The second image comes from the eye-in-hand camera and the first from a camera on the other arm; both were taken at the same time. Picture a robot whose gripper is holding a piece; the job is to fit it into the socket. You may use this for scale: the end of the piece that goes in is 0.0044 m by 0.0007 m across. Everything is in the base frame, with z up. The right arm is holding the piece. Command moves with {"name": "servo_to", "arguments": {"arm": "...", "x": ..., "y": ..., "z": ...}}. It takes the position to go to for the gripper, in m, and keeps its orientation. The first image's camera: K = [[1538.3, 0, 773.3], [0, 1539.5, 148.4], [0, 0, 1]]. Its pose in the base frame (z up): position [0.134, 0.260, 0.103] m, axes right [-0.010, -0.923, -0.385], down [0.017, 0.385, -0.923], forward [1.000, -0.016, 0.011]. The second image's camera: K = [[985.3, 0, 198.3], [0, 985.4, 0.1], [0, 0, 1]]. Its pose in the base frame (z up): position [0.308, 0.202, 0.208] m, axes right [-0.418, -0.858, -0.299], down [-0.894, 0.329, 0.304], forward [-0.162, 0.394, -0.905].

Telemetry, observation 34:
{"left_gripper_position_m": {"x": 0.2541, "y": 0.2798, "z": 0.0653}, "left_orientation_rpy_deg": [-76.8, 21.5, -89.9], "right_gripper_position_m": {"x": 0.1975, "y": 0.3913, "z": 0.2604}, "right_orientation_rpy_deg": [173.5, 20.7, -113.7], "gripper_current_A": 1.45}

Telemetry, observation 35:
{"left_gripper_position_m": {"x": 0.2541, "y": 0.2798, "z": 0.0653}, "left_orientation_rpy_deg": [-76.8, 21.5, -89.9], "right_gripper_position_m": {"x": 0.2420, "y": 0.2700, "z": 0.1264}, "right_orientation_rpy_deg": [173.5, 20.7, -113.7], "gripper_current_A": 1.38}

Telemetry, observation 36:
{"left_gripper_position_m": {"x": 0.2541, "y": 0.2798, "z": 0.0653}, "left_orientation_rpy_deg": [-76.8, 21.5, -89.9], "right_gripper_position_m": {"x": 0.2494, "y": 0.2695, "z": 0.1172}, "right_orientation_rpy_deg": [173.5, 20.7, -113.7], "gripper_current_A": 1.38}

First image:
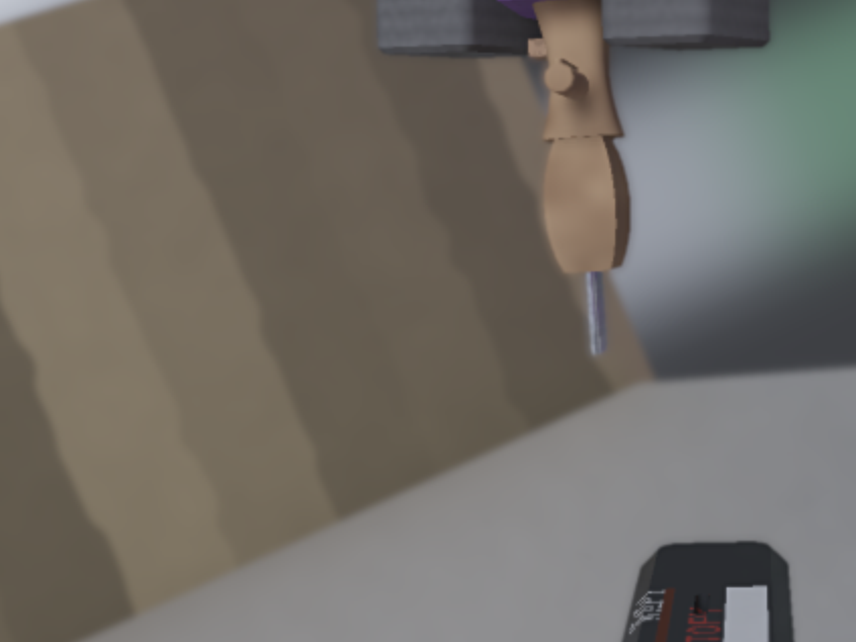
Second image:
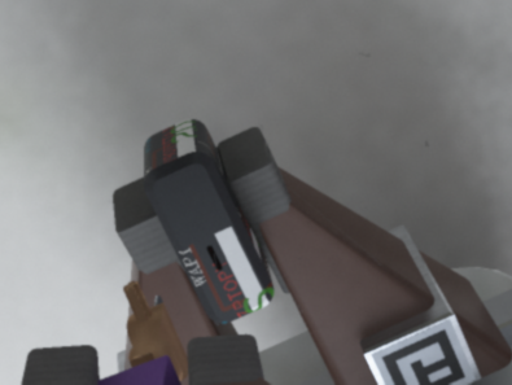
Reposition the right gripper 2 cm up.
{"name": "servo_to", "arguments": {"arm": "right", "x": 0.2494, "y": 0.2695, "z": 0.1372}}

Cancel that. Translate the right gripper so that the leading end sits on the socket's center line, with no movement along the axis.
{"name": "servo_to", "arguments": {"arm": "right", "x": 0.2449, "y": 0.2627, "z": 0.1144}}
